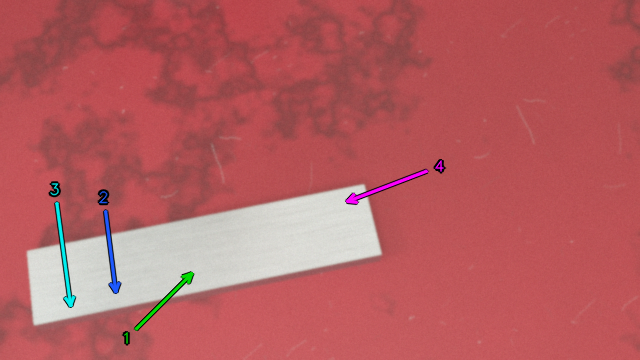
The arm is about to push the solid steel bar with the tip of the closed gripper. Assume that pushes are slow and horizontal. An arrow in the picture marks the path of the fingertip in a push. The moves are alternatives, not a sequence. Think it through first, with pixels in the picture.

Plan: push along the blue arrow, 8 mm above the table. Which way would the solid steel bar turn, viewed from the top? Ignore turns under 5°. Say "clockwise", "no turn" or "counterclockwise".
Center of mass: [205, 256]
Path: [105, 211] to [115, 291]
Looking along the push, its line passes 53 mm right of the center of mass.
Pushing on the right turns it counterclockwise.
Answer: counterclockwise

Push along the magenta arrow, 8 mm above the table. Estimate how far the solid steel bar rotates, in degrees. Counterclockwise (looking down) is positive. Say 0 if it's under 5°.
Center of mass: [205, 256]
Path: [426, 171] to [347, 201]
The line of the push goes through the center of mass.
That leaves almost no lever to turn it.
Answer: 0
